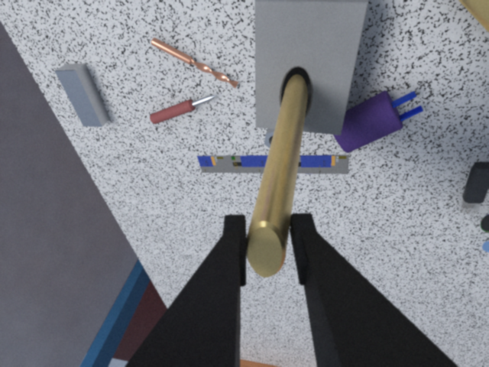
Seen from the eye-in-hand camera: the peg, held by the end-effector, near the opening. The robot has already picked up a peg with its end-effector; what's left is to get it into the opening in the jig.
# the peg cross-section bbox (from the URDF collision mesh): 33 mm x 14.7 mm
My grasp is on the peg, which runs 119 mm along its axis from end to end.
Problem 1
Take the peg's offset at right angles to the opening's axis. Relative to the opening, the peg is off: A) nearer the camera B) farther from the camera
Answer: B
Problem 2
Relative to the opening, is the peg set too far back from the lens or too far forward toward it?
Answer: Too far back from the lens, 1.6 mm.
